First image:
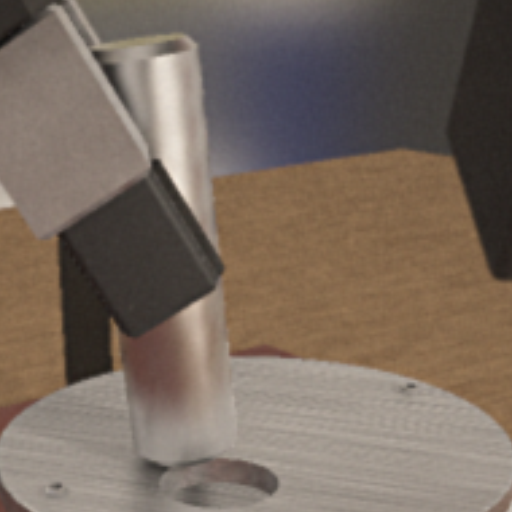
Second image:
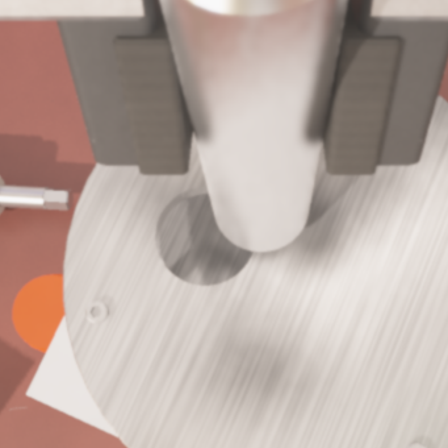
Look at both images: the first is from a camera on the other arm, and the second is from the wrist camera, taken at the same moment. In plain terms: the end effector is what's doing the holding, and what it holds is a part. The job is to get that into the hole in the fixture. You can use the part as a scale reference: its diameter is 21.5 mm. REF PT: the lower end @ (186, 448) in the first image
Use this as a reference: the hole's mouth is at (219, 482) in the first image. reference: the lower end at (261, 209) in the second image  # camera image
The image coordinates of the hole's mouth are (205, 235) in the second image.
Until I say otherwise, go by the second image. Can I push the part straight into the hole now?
Not yet. Swing the part's upper end 5.8 degrees toward the bottom of the picture, pivoting on its lower end. Move the part 13 mm to the left and 6 mm toward the bottom of the picture. Then slide it straight in.
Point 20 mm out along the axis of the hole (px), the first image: (219, 386)
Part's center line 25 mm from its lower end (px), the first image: (172, 334)
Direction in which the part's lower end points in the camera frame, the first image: [0.13, 0.89, 0.43]
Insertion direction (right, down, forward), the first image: [0.03, 0.91, 0.42]
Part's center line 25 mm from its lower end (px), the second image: (259, 160)
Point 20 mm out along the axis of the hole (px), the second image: (196, 212)
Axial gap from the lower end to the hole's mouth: 2 mm
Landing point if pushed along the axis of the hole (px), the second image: (261, 211)
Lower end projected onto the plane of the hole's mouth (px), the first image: (186, 457)
